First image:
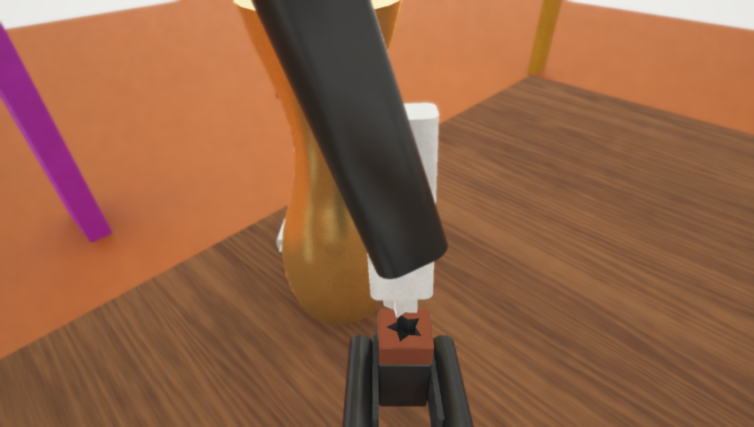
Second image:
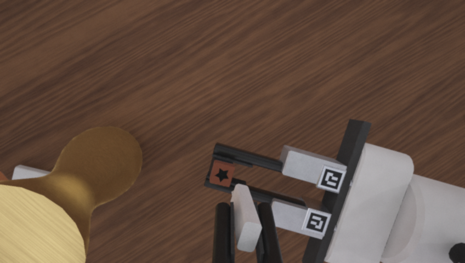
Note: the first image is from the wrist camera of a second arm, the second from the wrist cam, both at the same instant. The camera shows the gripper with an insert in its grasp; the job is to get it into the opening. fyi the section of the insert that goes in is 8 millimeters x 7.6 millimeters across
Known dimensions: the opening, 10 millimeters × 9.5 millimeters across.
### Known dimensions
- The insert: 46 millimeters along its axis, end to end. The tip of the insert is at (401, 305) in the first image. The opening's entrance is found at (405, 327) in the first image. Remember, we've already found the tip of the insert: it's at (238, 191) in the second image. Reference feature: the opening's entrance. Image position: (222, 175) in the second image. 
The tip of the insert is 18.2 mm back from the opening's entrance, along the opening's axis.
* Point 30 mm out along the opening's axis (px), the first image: (410, 240)
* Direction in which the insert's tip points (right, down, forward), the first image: [0.05, 0.83, 0.55]
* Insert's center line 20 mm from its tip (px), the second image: (242, 207)
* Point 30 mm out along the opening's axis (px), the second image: (226, 192)
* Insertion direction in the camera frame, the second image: [-0.11, -0.15, 0.98]
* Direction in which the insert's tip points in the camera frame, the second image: [-0.08, -0.19, 0.98]
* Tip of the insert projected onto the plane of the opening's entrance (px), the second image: (234, 180)
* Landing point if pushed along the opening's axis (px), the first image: (399, 355)

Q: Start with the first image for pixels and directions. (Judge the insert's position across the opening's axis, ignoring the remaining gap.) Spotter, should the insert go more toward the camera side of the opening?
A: No

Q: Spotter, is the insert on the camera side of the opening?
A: Yes

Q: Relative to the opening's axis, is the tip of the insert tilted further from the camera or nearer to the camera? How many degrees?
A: 1° nearer

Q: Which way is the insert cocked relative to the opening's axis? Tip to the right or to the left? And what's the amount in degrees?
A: 3° right

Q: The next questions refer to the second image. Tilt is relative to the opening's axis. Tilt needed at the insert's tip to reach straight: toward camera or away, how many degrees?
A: Away, 2°

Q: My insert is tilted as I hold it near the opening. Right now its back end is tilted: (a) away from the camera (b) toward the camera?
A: a

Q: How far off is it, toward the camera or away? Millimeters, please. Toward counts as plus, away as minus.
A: -6.5 mm
